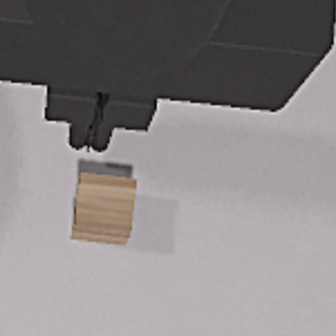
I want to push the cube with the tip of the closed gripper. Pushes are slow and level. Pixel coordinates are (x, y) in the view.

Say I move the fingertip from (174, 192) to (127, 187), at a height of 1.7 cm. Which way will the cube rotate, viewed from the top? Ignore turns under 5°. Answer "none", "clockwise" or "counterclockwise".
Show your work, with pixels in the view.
In the view, it goes mostly left.
The center of mass is at (103, 209).
The push's line passes above the center of mass.
Pushing left, above the center of mass, turns it counterclockwise.
Answer: counterclockwise
